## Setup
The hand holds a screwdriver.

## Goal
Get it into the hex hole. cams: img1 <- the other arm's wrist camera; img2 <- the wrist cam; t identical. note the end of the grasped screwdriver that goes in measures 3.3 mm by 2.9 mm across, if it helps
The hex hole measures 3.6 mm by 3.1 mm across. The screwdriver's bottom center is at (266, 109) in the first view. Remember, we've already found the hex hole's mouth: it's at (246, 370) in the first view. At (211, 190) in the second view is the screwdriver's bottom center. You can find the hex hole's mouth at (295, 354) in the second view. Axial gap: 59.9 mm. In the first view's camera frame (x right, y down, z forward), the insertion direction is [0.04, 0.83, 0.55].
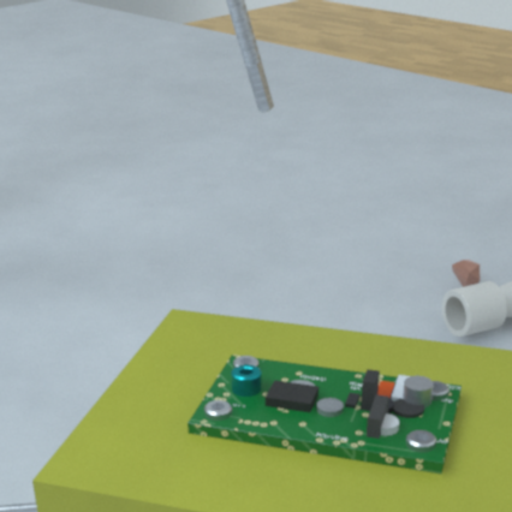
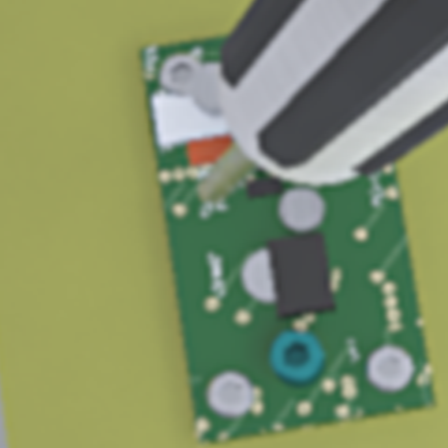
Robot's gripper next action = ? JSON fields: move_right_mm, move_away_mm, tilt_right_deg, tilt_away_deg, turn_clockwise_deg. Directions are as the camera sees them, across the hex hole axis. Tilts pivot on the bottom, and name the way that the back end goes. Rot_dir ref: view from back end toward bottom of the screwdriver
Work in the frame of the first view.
{"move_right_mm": -4.9, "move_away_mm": -1.6, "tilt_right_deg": 15, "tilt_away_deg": 10, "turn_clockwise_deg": 12}
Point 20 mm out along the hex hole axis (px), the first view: (245, 293)
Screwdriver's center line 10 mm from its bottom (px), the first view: (253, 62)
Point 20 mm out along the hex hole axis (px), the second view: (281, 317)
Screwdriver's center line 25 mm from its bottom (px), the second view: (247, 154)
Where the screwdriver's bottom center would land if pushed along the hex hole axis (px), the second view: (269, 327)
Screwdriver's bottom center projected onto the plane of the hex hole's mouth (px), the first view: (267, 367)
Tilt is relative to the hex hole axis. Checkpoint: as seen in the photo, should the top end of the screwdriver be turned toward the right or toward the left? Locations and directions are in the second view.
left
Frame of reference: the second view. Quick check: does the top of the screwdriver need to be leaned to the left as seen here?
Yes.
